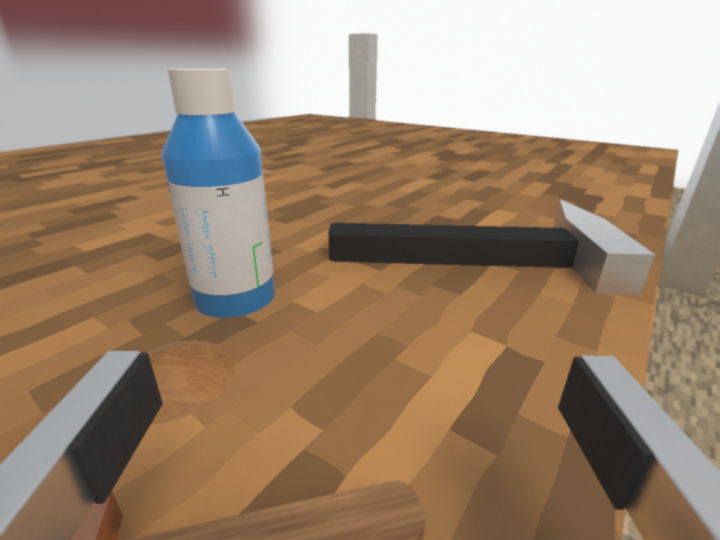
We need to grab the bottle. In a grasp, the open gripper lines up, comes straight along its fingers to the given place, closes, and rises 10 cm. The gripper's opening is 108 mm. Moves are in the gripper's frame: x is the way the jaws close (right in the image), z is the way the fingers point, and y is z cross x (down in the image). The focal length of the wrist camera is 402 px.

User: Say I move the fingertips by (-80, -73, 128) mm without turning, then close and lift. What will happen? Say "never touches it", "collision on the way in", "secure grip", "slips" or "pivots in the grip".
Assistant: secure grip

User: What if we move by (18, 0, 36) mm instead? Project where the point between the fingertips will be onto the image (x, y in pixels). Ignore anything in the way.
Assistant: (413, 307)

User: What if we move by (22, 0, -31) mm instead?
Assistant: (472, 493)

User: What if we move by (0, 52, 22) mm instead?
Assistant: (359, 444)

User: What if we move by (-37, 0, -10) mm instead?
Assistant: (205, 407)

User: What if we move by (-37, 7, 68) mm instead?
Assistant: (273, 278)

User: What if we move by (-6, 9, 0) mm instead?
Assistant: (338, 405)

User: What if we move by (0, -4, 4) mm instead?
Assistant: (360, 359)

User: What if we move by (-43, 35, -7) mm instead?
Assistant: (212, 489)
